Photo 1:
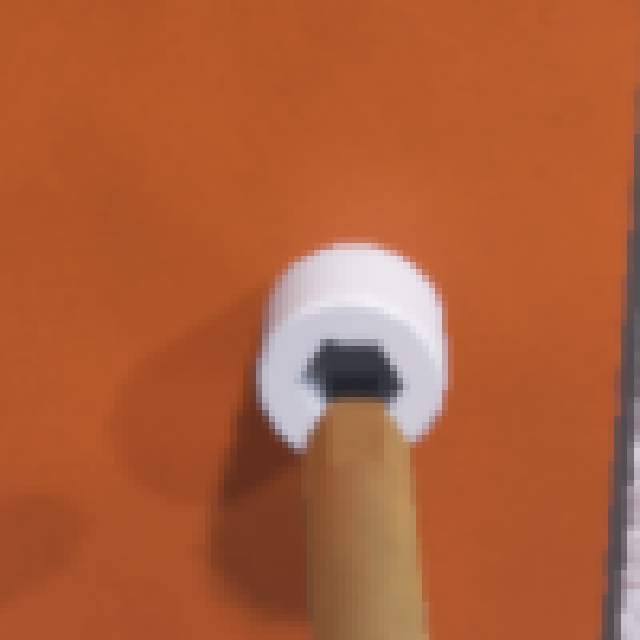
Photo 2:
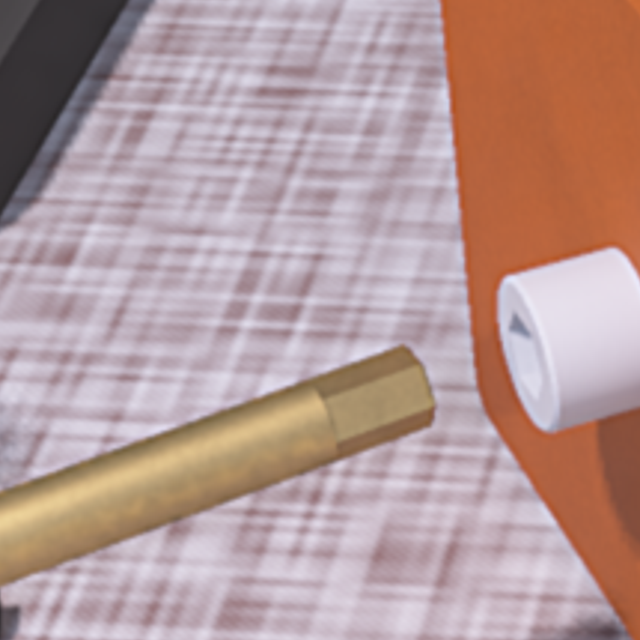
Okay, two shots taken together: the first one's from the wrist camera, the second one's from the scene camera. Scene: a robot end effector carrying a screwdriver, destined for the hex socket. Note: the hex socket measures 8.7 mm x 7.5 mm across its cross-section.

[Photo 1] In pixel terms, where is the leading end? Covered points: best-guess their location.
[355, 437]
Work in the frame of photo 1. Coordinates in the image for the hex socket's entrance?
[350, 384]
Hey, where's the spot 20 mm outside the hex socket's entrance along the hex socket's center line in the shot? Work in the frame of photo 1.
[344, 505]
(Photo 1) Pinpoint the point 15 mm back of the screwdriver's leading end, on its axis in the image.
[362, 544]
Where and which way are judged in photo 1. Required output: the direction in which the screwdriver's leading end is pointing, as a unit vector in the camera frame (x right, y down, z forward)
[-0.07, -0.46, 0.88]
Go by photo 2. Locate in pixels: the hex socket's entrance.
[525, 355]
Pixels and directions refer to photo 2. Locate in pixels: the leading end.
[421, 383]
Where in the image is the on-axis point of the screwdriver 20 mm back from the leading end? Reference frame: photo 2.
[216, 459]
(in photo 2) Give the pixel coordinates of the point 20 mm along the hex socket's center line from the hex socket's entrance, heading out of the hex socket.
[318, 414]
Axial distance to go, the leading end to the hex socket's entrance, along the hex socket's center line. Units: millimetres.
10 mm
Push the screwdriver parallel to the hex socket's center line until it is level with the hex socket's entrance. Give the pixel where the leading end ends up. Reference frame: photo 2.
[527, 353]
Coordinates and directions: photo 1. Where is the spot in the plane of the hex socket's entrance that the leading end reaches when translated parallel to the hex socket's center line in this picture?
[357, 378]
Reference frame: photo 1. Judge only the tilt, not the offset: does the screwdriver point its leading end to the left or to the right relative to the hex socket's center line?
Left
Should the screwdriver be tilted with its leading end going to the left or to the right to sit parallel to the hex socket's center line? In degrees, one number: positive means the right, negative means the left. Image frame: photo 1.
3
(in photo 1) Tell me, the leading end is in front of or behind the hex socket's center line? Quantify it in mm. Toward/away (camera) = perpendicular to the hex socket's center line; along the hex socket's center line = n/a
1 mm in front
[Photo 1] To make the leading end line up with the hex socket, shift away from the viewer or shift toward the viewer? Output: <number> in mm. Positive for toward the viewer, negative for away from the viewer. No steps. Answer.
-1
